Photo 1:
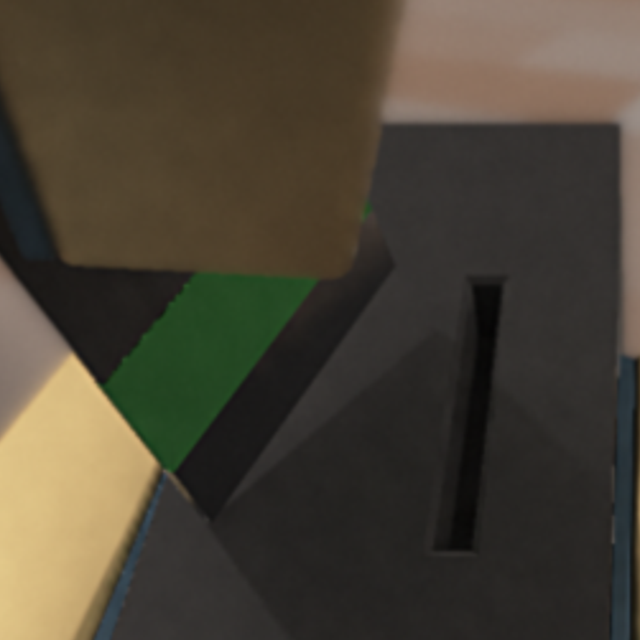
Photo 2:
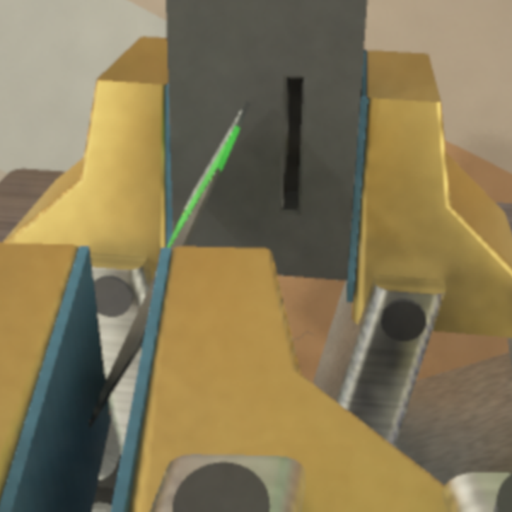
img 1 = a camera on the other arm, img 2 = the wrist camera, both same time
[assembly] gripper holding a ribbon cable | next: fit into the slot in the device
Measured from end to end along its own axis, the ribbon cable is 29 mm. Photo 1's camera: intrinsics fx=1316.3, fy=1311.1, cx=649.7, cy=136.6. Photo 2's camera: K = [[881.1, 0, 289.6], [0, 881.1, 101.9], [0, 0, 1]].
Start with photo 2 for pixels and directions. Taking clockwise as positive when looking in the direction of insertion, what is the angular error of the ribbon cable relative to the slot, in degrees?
26°
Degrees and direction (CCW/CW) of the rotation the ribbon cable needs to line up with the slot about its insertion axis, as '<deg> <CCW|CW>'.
26 CCW
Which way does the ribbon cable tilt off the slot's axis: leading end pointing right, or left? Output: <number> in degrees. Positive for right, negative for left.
5
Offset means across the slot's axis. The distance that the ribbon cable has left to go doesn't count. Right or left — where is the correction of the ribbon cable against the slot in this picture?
Right
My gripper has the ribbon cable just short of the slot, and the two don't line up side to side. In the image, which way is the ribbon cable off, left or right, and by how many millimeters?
Left, 6.6 mm
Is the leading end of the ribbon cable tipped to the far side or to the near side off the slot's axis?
Near side
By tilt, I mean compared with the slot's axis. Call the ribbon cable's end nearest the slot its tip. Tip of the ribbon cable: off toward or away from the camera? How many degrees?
Toward, 9°
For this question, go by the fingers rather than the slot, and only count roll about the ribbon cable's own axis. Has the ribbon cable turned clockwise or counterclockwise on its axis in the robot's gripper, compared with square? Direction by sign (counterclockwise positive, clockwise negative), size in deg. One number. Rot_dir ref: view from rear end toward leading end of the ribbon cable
-25
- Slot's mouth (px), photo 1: (470,400)
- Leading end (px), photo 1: (305,383)
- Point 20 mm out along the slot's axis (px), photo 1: (418,7)
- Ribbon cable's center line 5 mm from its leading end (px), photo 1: (266,315)
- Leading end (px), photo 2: (220,151)
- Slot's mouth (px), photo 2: (292,147)
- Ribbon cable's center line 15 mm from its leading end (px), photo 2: (170,259)
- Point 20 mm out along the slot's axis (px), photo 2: (269,273)
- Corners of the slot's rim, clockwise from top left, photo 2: (286,78), (303,79), (297,212), (282,211)
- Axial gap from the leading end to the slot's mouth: 1.3 mm
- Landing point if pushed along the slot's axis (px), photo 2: (222,144)
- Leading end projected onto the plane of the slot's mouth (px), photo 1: (310,404)
